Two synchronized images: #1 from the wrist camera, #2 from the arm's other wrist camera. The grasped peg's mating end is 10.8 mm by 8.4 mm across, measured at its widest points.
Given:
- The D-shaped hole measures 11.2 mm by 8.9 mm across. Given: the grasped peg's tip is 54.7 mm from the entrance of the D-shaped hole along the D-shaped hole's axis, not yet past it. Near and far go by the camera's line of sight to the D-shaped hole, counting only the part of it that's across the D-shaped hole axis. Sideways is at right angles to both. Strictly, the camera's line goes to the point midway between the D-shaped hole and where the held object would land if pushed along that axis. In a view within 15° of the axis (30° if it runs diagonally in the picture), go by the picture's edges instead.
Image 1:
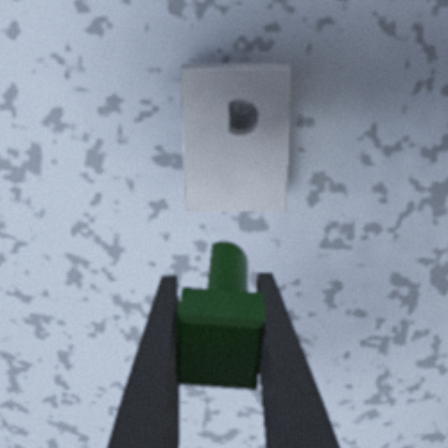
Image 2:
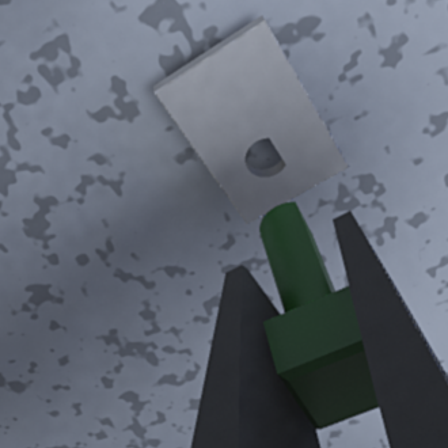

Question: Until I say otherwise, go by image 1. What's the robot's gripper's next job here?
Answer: Swing the grasped peg's tail end 7° farther from the camera, pivoting on its tip. Turn it 5° counterclockwise, as seen from its tail end. Move the grasped peg 1.6 mm right and 13.9 mm closer to the camera. Then push it straight in.
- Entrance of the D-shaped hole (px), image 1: (239, 117)
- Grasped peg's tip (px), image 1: (223, 262)
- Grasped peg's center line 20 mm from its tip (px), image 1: (221, 307)
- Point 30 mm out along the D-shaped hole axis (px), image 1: (237, 160)
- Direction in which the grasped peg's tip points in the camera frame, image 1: [-0.01, -0.35, 0.94]
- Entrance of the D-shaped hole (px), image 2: (266, 158)
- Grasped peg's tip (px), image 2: (288, 225)
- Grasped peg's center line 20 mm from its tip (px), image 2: (316, 302)
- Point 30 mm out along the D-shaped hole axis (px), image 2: (287, 217)
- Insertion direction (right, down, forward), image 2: [-0.03, -0.54, 0.84]
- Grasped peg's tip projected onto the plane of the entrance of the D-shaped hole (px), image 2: (248, 110)
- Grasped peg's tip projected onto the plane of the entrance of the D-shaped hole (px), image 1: (231, 161)

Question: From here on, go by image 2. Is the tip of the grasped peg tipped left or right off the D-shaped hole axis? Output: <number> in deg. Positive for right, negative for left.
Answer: -1

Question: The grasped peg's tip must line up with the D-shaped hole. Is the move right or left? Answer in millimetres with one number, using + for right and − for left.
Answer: 0.3
